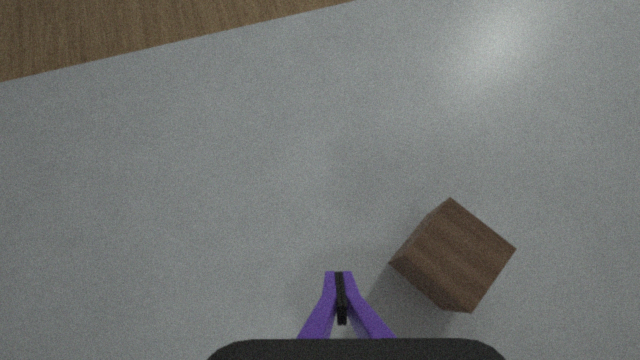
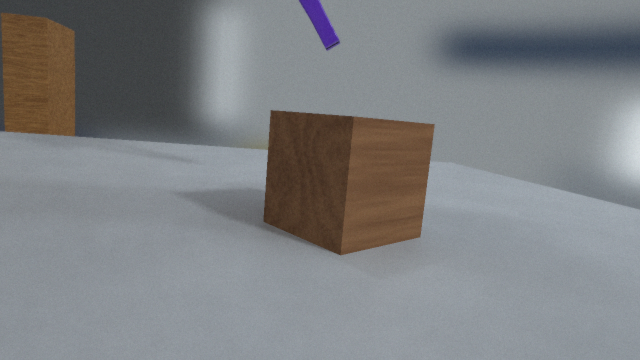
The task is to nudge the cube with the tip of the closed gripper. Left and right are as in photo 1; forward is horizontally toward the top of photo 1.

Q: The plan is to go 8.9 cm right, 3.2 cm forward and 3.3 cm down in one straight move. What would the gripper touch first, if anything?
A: Nothing
